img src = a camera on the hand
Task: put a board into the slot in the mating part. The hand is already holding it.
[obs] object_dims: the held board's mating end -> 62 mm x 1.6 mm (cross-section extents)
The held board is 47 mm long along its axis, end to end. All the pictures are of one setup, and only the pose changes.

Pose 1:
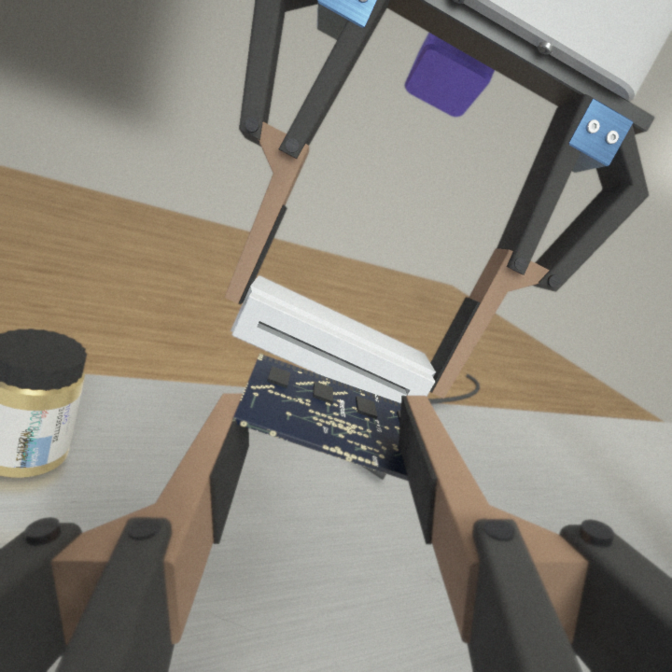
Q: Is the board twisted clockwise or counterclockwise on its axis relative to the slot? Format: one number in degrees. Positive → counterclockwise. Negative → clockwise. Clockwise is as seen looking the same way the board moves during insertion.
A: 5
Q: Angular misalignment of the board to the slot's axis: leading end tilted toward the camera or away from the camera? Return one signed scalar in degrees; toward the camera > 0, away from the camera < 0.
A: 0
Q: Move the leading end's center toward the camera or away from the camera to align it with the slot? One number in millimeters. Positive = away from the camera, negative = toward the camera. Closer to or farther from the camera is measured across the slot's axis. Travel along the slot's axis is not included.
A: -2.4
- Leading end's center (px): (347, 386)
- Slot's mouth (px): (335, 359)

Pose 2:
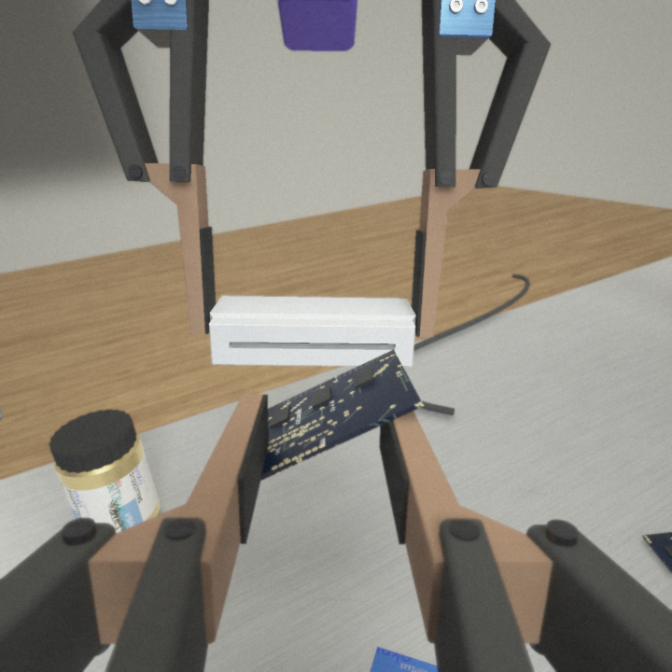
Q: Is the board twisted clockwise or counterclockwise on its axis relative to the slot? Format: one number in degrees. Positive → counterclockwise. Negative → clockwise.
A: 27
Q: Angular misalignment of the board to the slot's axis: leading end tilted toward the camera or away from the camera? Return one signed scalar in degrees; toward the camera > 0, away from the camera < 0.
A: -7
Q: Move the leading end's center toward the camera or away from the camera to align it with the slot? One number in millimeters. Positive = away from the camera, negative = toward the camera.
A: -5.7
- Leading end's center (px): (310, 390)
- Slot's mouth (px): (312, 345)
